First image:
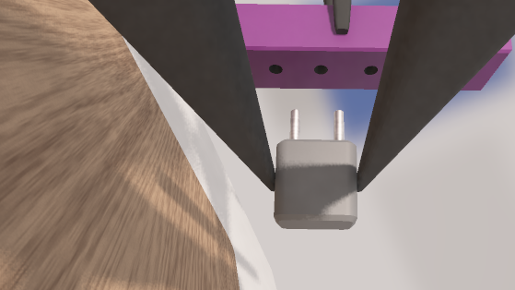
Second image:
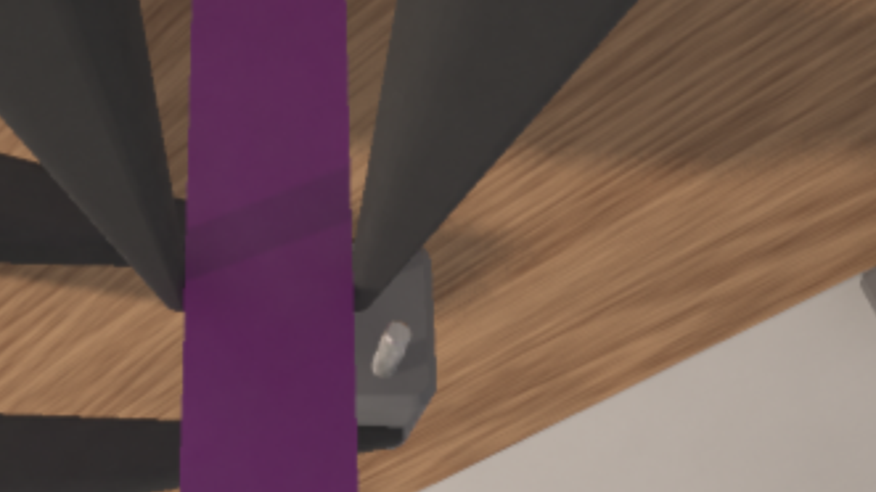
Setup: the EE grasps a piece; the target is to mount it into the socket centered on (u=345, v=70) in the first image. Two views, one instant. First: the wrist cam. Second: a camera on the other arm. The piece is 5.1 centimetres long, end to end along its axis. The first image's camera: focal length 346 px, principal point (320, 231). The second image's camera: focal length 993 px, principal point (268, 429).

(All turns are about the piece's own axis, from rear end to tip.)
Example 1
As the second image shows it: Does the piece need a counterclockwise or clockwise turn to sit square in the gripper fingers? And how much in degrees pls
0.0 degrees

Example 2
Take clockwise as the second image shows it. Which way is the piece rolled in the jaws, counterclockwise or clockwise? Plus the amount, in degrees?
0.0 degrees
